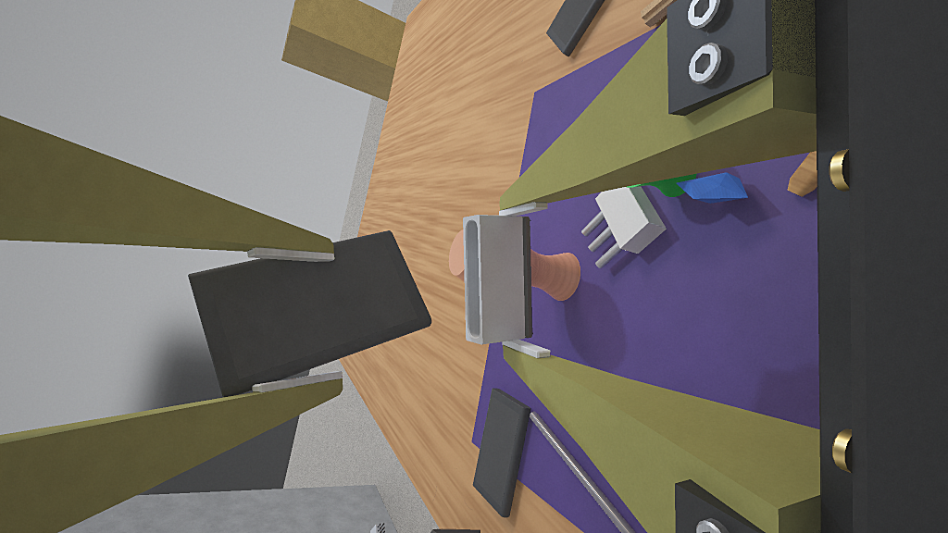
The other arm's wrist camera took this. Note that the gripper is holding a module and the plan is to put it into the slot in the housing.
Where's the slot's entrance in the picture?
[472, 279]

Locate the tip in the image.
[409, 277]

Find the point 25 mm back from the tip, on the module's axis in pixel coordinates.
[345, 295]

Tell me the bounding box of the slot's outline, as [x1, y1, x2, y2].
[465, 221, 479, 336]

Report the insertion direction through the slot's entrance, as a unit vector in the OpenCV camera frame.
[0.86, -0.03, 0.52]

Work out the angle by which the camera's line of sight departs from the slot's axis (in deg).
59°

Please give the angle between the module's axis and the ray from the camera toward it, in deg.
67°

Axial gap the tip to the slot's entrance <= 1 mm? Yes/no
no

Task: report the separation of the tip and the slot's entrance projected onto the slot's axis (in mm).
18 mm

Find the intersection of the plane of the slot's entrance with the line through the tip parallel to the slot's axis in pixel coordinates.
[450, 275]

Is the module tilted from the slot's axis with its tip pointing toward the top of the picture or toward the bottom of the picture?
up

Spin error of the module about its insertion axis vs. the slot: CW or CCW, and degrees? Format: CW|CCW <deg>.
CCW 28

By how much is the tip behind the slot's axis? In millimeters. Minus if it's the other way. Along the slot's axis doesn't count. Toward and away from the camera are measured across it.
17

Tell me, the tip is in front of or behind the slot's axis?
behind

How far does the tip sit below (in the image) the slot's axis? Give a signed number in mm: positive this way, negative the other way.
-2

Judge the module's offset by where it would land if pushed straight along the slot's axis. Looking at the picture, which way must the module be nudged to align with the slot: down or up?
Down

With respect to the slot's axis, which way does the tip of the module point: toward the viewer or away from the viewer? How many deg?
0°

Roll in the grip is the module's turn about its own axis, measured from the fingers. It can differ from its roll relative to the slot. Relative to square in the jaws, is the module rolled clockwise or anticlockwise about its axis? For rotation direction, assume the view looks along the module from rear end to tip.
anticlockwise
